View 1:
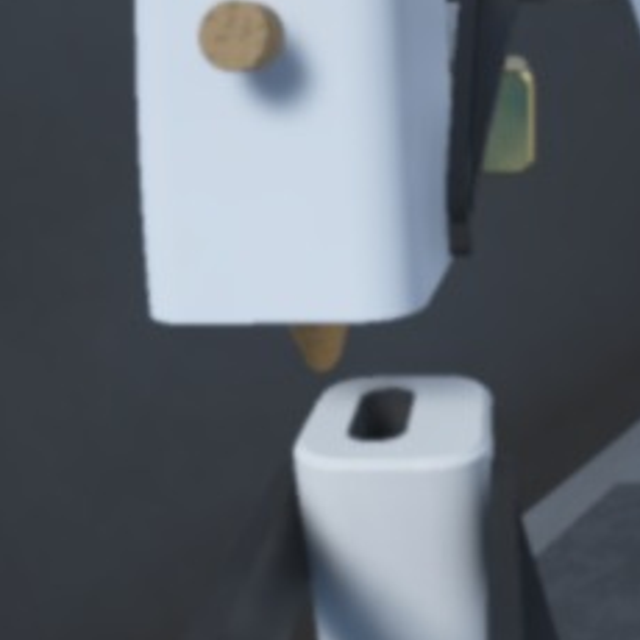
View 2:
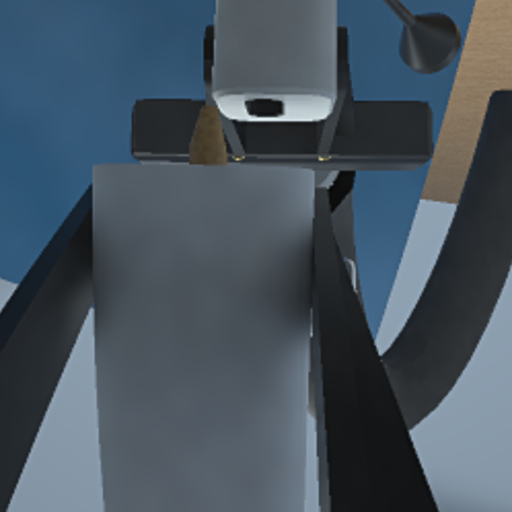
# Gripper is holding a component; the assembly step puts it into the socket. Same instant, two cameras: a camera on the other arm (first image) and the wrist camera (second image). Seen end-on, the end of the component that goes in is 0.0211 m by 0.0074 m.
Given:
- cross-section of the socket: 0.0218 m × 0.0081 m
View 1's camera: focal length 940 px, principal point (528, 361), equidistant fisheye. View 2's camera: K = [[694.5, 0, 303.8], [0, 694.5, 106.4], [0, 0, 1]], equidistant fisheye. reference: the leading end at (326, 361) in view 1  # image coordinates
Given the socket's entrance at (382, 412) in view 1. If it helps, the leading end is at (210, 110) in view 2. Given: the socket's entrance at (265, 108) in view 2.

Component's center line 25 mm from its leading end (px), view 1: (315, 211)
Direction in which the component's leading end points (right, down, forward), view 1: [0.01, 0.95, 0.31]
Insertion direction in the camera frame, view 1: [0.01, 0.95, 0.31]
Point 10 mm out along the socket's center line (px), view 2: (264, 151)
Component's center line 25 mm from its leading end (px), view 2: (207, 228)
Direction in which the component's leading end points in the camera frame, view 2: [0.00, -0.98, 0.19]
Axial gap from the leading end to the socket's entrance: 3.3 mm
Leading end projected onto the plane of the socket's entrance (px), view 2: (210, 94)
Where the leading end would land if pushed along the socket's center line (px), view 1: (327, 380)

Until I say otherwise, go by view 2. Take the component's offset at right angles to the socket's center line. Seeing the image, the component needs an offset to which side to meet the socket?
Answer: The right

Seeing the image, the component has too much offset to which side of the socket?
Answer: The left

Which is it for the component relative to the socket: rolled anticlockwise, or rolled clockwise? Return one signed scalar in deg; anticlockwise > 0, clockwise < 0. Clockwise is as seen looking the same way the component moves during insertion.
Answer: -4

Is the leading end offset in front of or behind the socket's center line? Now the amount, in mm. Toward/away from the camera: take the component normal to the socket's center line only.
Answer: In front, 14.3 mm

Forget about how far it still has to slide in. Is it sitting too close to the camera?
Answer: Yes

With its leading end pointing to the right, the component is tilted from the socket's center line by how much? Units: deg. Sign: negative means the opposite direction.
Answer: 0

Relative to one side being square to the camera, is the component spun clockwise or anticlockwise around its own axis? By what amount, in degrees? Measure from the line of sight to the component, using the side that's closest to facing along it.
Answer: Anticlockwise, 3°
